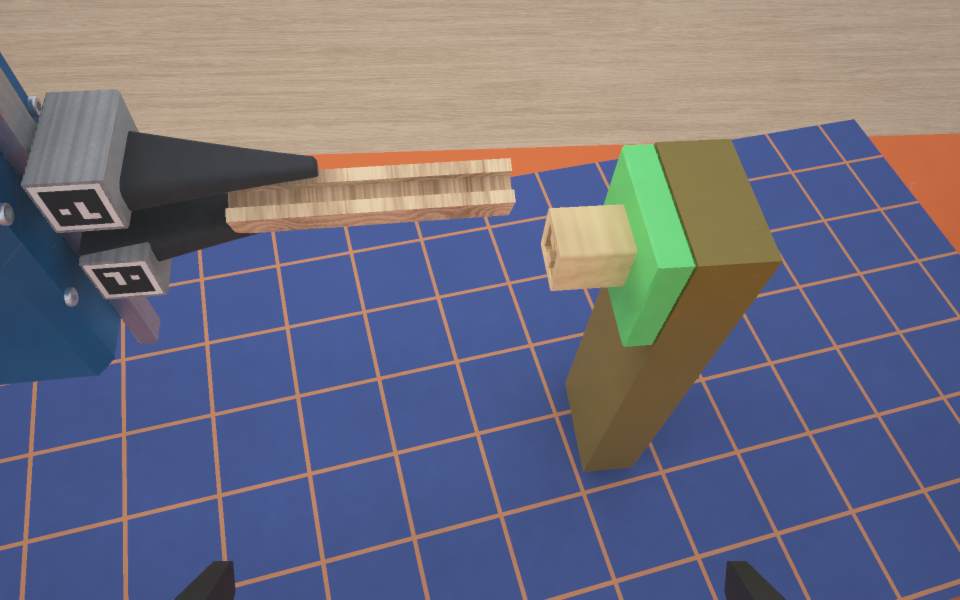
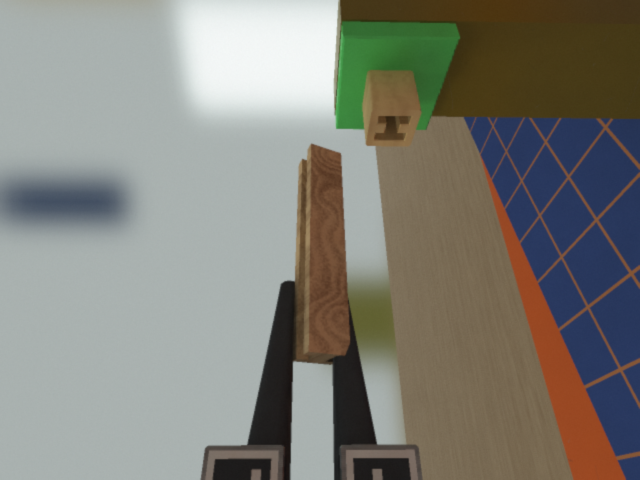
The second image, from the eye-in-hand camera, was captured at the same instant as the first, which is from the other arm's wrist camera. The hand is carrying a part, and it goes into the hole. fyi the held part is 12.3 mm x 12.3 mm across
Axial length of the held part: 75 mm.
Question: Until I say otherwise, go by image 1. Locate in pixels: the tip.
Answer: [509, 187]
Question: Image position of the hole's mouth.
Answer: [549, 250]
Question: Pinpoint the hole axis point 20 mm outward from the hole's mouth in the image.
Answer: [487, 253]
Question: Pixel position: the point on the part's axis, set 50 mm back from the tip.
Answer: [326, 199]
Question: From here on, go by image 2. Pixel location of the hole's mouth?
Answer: [392, 129]
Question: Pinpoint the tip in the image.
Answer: [319, 159]
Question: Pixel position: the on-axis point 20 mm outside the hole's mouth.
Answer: [397, 166]
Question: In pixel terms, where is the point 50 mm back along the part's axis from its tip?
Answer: [320, 277]
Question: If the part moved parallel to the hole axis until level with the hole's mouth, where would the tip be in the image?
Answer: [319, 129]
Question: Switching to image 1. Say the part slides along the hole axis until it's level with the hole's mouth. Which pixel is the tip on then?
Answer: [564, 184]
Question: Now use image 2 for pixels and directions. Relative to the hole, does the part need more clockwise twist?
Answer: No.
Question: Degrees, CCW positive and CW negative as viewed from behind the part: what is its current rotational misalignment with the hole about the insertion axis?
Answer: -23.3°
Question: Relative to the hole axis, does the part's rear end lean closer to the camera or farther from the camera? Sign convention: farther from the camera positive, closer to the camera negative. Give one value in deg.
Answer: -1.2
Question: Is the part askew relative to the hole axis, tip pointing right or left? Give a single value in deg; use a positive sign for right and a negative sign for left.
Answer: -0.2
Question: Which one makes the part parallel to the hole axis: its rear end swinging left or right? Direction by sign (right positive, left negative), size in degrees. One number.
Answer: -0.2
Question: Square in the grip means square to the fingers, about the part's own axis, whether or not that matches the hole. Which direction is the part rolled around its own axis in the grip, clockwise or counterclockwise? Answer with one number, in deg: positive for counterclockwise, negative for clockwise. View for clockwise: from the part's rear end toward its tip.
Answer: -23.3
